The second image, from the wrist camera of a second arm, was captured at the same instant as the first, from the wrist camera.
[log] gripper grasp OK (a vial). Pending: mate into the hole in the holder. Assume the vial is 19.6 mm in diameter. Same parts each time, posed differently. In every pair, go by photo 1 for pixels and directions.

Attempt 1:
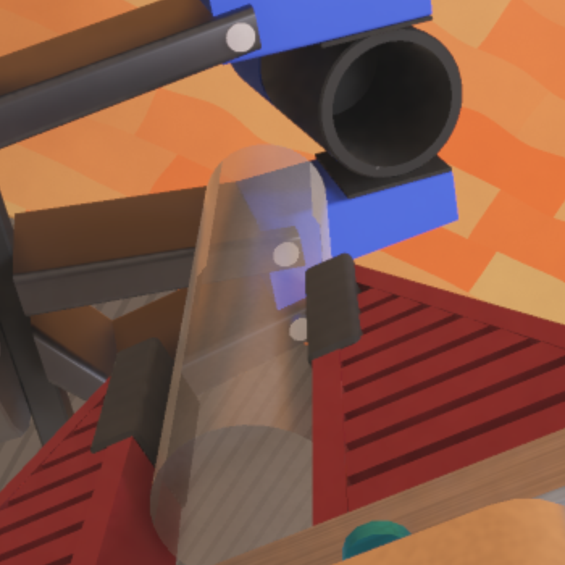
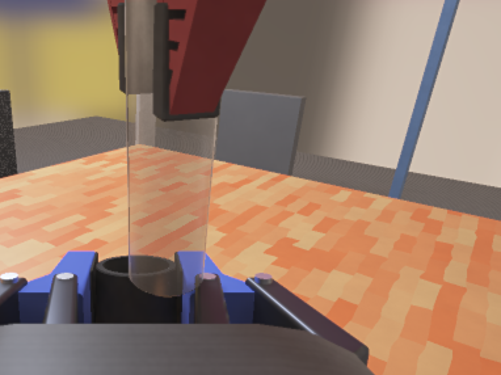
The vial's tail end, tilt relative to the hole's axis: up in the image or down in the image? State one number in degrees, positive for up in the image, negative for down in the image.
-3.6

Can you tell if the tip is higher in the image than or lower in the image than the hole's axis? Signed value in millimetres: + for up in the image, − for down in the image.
-12.7

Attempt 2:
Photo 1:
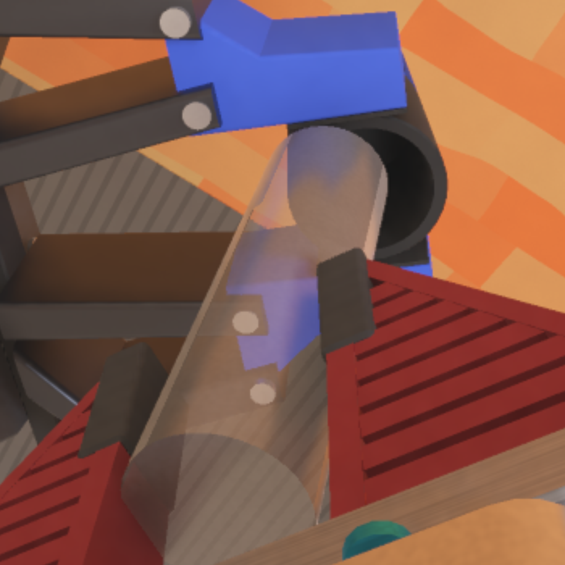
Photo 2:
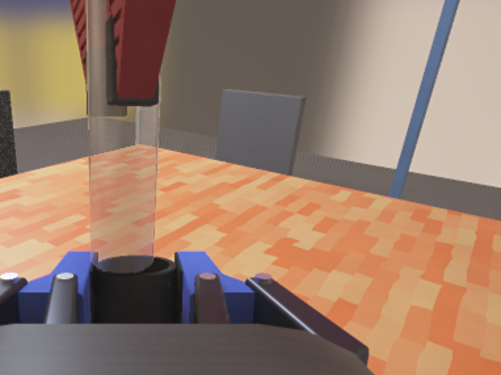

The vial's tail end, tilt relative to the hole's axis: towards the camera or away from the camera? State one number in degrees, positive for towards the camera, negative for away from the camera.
-2.1

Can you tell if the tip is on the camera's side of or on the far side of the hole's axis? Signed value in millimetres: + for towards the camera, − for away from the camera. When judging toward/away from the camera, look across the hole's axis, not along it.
4.2
